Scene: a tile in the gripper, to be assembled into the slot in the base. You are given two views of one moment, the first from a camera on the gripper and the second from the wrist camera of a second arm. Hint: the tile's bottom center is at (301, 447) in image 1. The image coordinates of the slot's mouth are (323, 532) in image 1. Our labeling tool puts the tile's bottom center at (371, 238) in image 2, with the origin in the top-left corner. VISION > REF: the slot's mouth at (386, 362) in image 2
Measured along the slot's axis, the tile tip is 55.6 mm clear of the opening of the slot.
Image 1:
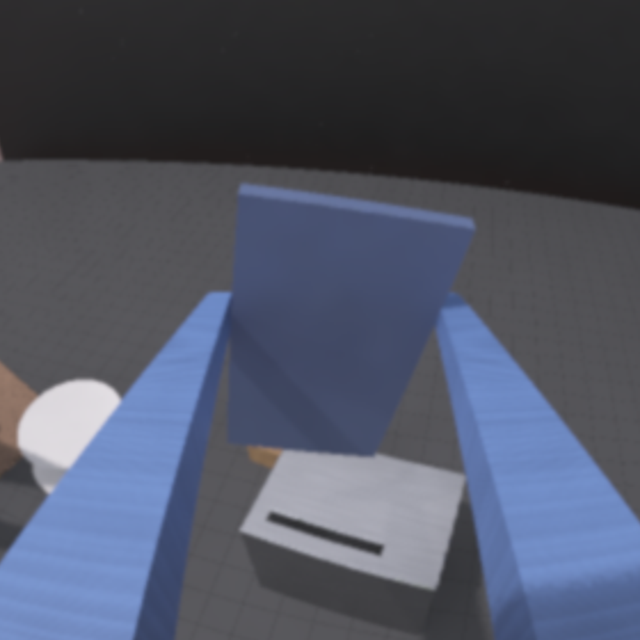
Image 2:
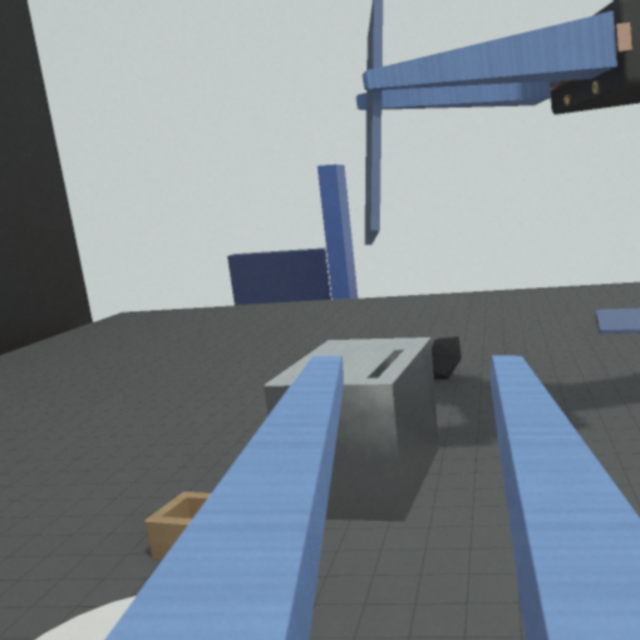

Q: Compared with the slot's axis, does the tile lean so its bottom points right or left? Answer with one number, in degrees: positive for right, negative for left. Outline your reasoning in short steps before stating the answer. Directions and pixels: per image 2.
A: Bottom at (371, 238)
50 mm back along its center line: (373, 118)
If it were straight, that would be at (359, 113)
The difference has a component of 13.1 px right
At about 2.44 px/mm, that's 13.1 / 2.44 = 5.4 mm
Its rear end leans asin(5.4 / 50) = 6° that way, so its bottom points left
So: -6
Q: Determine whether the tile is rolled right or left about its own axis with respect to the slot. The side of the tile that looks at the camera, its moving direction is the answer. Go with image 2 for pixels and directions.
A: Right
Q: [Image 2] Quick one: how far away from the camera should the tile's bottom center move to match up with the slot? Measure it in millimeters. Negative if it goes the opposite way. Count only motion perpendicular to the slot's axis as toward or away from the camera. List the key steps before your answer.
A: Image 2: bottom at (371, 238), slot at (386, 362)
Image 1: bottom at (301, 447), slot at (323, 532)
Let g be the gap along the axis, d the offset away from image 2's camera, and s the offset to the right in image 2
s ≈ -1.3 mm
In image 2 it looks 52.6 mm out along the axis: 0.97 g + 0.25 d = 52.6
In image 1 it looks -4.7 mm across the axis (right is positive): 0.99 d - 0.15 s = -4.7
Solving: g = 55.5 mm, d = -4.9 mm
So: +4.9
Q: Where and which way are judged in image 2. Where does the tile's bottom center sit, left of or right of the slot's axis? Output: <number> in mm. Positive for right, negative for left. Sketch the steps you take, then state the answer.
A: Bottom at (371, 238), slot at (386, 362)
Gap along the axis ≈ 55.6 mm
Pushed straight in, it lands at (383, 365)
Its miss has a component of 3.0 px left
Scale that way ≈ 2.25 px/mm
Offset = 3.0 / 2.25 = 1.3 mm
So: -1.3
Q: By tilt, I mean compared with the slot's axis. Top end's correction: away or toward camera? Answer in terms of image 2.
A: toward
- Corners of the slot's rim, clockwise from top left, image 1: (270, 509), (384, 544), (380, 555), (265, 519)
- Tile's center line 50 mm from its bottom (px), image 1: (325, 346)
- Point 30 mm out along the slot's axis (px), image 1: (320, 493)
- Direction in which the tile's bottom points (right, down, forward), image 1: [-0.18, 0.71, 0.69]
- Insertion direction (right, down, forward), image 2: [0.07, 0.96, 0.25]
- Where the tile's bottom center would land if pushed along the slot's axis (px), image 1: (311, 529)
